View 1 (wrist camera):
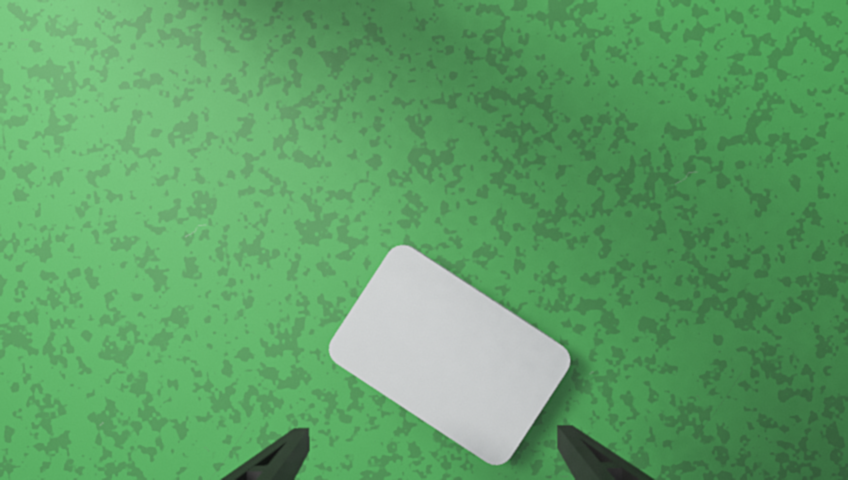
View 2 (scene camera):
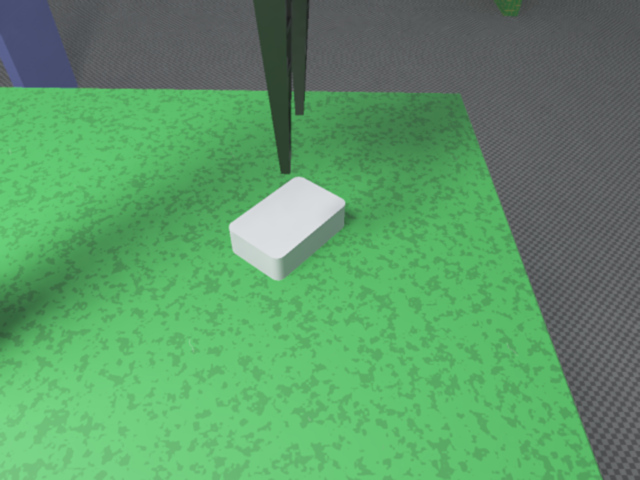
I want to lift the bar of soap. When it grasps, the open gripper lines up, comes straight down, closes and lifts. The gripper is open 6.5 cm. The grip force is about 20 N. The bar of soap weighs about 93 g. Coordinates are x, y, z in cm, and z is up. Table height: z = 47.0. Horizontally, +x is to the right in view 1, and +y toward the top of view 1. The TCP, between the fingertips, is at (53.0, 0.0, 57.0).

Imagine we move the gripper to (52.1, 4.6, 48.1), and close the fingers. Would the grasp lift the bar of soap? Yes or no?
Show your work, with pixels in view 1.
Open fingertips: (333, 258) and (485, 256)
Their height above the table: 1.1 cm
Way in: clear.
The fingers overlap it by 1.4 cm from their tips.
They meet a corner or a slope.
That's too steep for friction to hold.
Answer: No

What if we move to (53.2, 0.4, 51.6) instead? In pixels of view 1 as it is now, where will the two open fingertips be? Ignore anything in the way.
(347, 375) and (527, 373)

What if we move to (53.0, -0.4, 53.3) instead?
(333, 413) and (530, 411)

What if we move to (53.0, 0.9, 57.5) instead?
(305, 412) and (561, 410)

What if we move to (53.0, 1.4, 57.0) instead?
(308, 386) and (555, 383)
